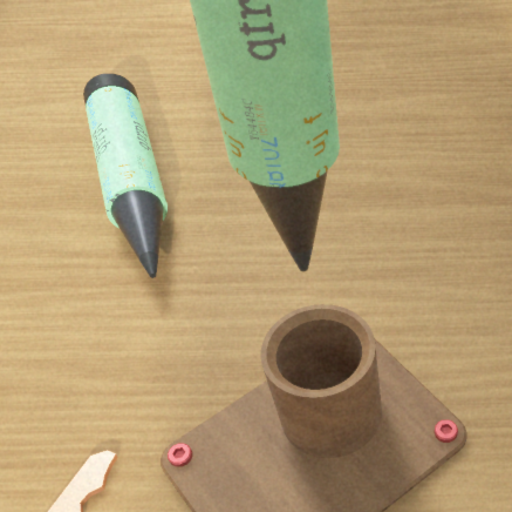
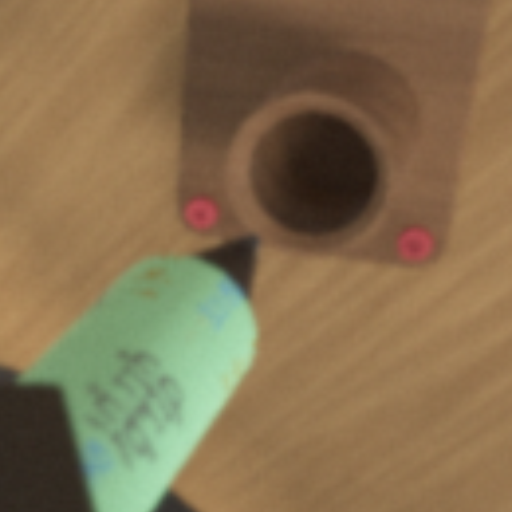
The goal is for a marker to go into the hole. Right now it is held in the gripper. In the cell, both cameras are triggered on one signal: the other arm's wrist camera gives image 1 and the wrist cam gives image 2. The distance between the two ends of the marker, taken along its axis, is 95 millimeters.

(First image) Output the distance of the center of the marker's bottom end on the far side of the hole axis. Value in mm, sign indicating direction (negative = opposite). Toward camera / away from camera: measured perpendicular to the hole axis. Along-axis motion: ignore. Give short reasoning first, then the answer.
The first image: leading end at [303, 268], hole at [318, 348]
The second image: leading end at [253, 239], hole at [309, 178]
Let g be the gap along the axis, d the offset away from the first image's camera, and s the offset to the right in the first image
s ≈ 0.5 mm
In the first image it looks 16.2 mm out along the axis: 0.6 g + 0.8 d = 16.2
In the second image it looks -1.5 mm across the axis (right is positive): 1.0 d = -1.5
Solving: g = 29.0 mm, d = -1.5 mm
=> -1.5
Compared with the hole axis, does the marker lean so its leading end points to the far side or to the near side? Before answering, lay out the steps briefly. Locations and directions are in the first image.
Leading end at [303, 268]
50 mm back along its center line: [265, 36]
If it were straight, that would be at [255, 31]
The difference has a component of 6.2 px to the near side
At about 3.83 px/mm, that's 6.2 / 3.83 = 1.6 mm
Its back end leans asin(1.6 / 50) = 2° that way, so its leading end points to the far side
=> Far side
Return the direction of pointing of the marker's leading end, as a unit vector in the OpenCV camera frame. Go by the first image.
[-0.01, 0.57, 0.82]
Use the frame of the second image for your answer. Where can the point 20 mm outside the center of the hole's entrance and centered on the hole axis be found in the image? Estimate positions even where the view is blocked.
[279, 221]
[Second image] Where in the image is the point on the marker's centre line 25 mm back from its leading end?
[193, 311]
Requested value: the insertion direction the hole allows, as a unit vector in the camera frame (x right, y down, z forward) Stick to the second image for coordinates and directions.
[0.39, -0.45, 0.80]
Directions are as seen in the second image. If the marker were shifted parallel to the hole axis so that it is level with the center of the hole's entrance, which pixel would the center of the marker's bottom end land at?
[299, 175]
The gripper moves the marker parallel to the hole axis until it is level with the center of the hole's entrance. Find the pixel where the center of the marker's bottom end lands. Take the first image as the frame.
[321, 353]
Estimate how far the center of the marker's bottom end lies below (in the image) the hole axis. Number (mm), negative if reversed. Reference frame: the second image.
-0.3
